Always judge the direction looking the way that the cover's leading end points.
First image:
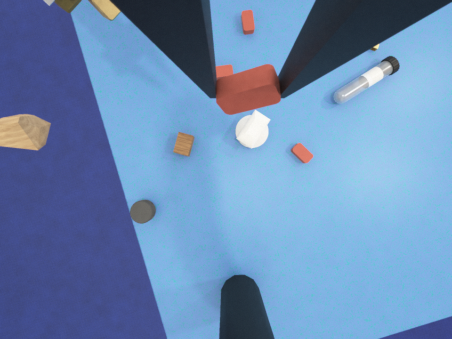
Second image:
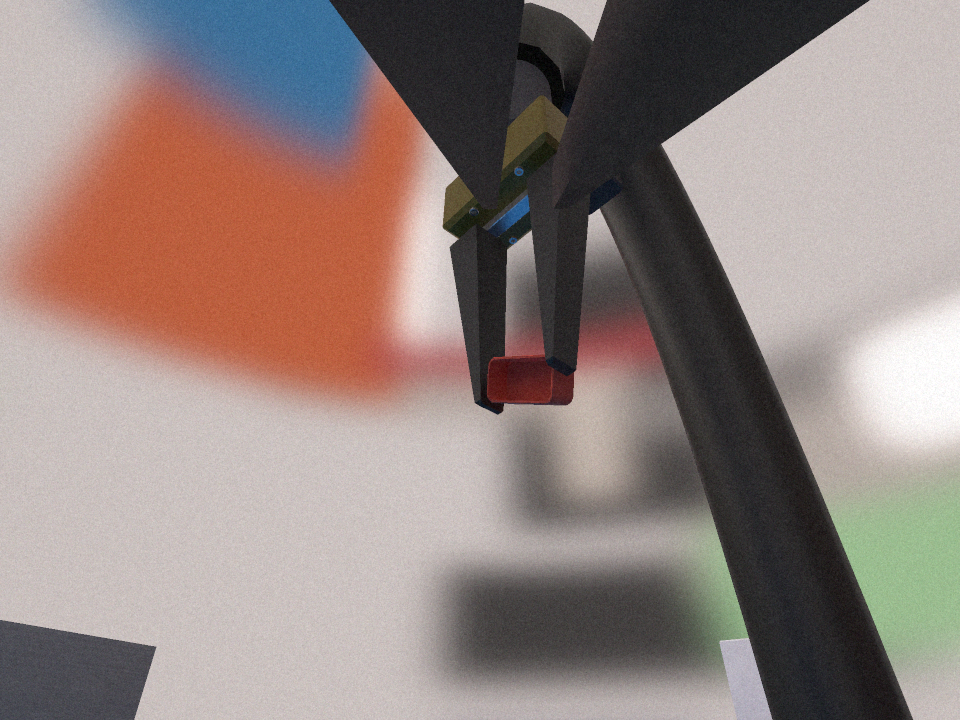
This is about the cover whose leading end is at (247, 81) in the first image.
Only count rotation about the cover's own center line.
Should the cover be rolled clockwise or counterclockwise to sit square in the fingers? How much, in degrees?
24° clockwise
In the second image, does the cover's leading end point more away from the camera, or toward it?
toward
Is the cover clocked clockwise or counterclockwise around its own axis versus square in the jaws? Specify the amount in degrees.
24° counterclockwise
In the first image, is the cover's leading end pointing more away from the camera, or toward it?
away
